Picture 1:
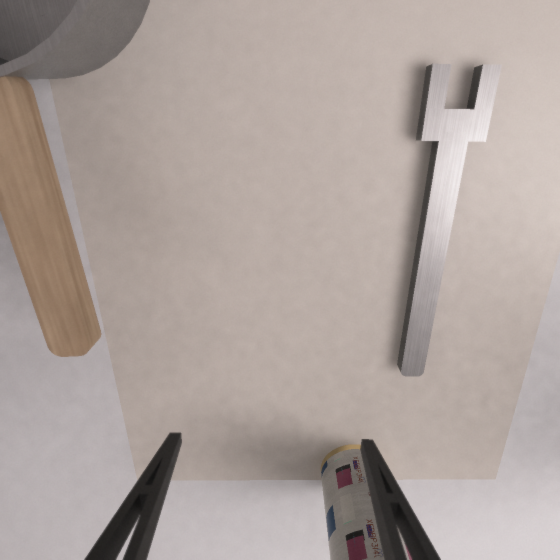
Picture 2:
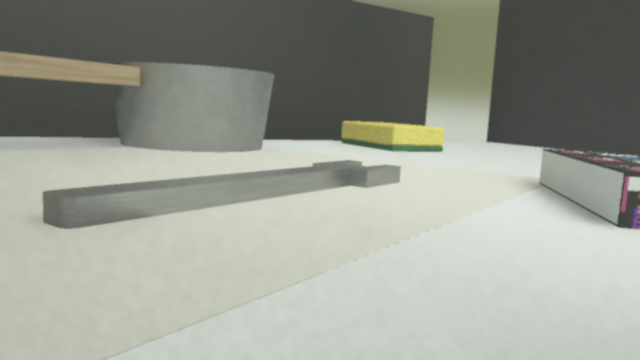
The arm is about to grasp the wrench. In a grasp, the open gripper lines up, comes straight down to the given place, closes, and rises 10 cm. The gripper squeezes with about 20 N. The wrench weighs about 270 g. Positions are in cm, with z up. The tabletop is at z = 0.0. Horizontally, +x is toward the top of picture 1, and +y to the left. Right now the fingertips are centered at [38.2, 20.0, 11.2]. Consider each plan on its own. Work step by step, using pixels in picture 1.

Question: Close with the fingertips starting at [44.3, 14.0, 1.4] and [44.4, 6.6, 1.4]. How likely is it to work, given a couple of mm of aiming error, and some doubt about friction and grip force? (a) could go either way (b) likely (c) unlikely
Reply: Open fingertips: [376, 233] and [502, 233]
Their height above the table: 1.4 cm
Way in: clear.
Between the pads: nothing. They close 0.5 cm short of it.
Answer: c

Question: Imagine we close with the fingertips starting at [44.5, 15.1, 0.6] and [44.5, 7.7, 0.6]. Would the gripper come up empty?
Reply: Open fingertips: [355, 227] and [476, 227]
Their height above the table: 0.6 cm
Way in: clear.
The fingers overlap it by 0.4 cm from their tips.
Width at the pads: 1.6 cm
Once gripped, the pads press on it head-on.
Weight: about 270 g
Center of mass: [434, 229], 0.1 cm horizontally from the middle of where it's gripped
The pads can hold that.
Answer: No

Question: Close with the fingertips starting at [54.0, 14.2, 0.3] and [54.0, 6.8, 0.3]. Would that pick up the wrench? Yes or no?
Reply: Open fingertips: [385, 48] and [527, 48]
Their height above the table: 0.3 cm
Way in: clear.
Between the pads: nothing. They close 0.5 cm to the side of it.
Answer: No

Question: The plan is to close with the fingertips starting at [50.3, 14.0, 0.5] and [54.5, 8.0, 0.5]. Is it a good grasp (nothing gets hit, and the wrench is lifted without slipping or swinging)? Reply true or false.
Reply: Open fingertips: [382, 125] and [508, 35]
Their height above the table: 0.5 cm
Way in: clear.
The fingers overlap it by 0.5 cm from their tips.
Width at the pads: 1.6 cm
Once gripped, the pads press on it about 20° from head-on.
Weight: about 270 g
Center of mass: [434, 229], 7.8 cm horizontally from the middle of where it's gripped
That's more twist than the pads can resist.
Answer: false
